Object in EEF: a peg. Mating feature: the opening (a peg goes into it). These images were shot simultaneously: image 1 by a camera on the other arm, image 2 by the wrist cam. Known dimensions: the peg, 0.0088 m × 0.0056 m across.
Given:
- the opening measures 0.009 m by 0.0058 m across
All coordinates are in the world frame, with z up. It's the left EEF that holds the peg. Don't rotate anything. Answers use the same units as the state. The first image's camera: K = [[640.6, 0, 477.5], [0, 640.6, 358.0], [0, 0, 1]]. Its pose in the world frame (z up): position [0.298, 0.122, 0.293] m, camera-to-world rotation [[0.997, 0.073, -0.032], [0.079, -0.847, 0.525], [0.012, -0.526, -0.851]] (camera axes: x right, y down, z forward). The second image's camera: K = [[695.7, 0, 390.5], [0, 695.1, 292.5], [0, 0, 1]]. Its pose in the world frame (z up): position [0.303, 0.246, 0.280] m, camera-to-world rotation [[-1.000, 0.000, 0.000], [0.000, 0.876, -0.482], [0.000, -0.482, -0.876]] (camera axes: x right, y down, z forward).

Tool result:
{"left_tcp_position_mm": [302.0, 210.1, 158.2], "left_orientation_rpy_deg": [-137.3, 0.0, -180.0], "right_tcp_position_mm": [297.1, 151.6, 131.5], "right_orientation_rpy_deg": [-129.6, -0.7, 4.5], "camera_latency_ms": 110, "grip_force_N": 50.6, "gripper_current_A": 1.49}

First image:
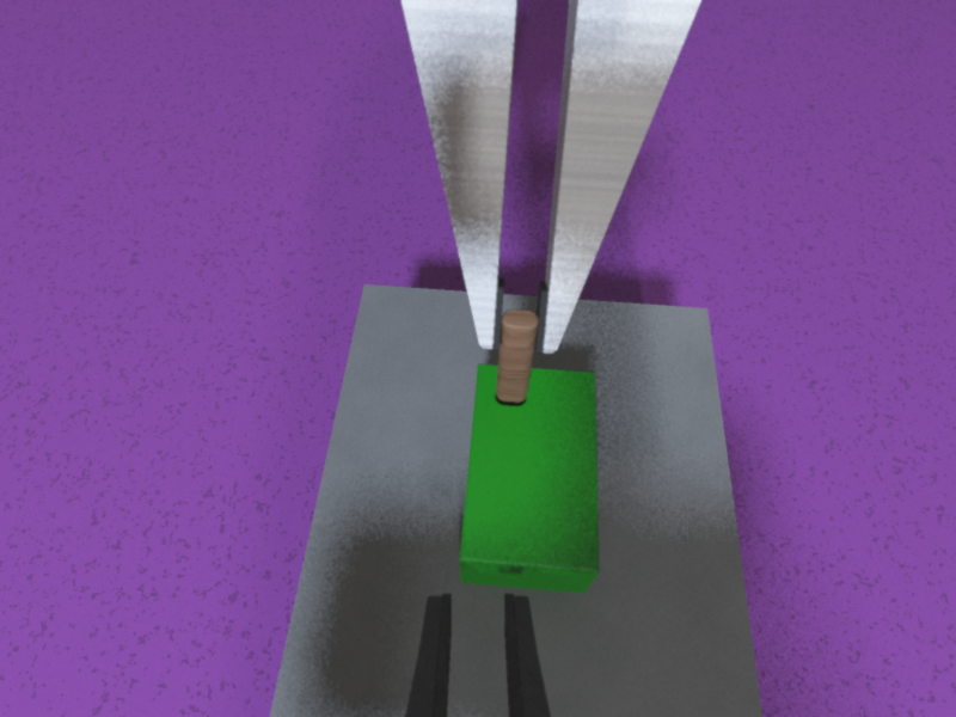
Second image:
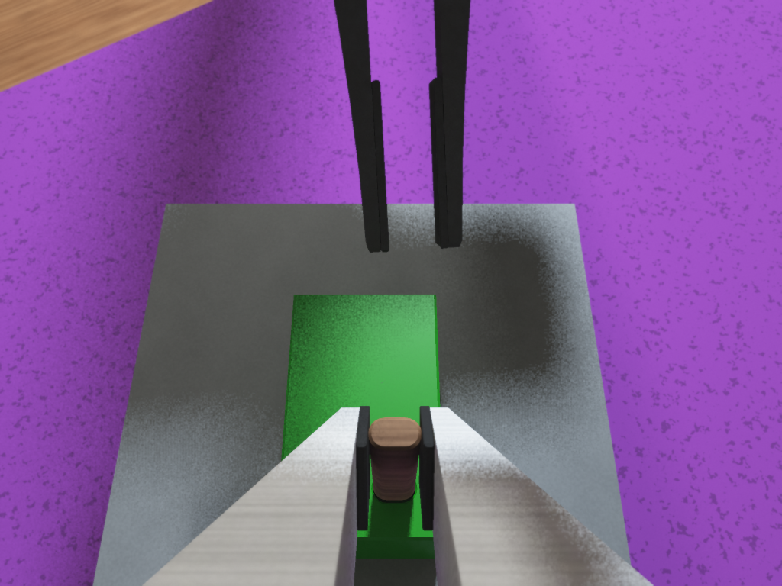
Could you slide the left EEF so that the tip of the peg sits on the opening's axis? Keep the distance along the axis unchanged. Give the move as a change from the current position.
[0.0, 0.0, 0.0]
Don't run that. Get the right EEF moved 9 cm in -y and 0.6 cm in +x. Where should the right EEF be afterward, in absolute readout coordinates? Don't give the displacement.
[303.1, 61.6, 131.5]
